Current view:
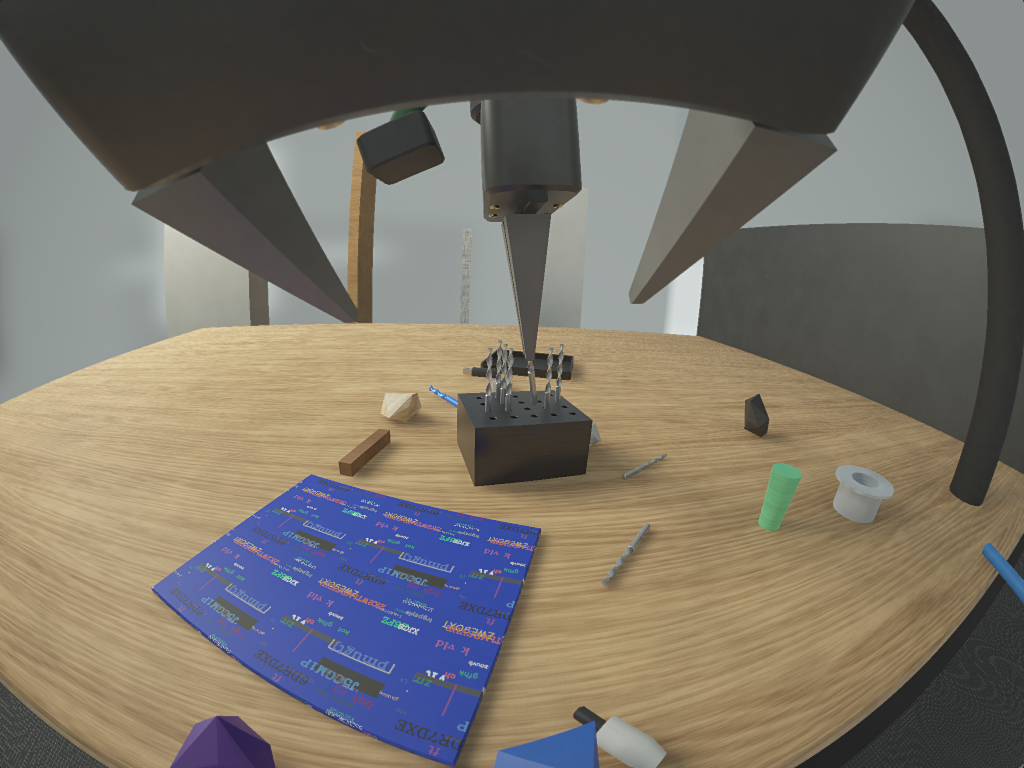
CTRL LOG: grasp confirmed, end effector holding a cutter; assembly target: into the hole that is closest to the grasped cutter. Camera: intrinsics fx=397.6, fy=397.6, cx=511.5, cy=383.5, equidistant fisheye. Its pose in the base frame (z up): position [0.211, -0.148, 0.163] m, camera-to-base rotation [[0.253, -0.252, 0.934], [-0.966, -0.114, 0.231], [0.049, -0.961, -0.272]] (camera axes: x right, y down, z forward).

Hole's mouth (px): (534, 415)
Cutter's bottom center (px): (534, 404)
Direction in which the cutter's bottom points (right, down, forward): [0.12, 0.82, 0.56]
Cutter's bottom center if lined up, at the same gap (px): (535, 405)
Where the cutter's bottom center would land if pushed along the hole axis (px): (534, 414)
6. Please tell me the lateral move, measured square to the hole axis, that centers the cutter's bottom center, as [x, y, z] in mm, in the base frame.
[-2.1, -0.7, 0.0]
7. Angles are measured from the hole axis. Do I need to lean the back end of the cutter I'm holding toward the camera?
No.
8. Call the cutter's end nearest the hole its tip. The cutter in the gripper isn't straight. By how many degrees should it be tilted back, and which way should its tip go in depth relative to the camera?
19°, tip toward the camera
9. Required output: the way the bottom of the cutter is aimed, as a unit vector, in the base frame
[0.34, -0.08, -0.94]
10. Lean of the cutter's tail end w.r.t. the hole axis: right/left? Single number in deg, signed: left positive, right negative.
+8
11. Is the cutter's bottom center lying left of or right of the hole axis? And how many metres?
0.0003 m left
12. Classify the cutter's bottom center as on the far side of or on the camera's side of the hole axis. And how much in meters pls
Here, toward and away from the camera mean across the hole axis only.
0.0022 m to the far side
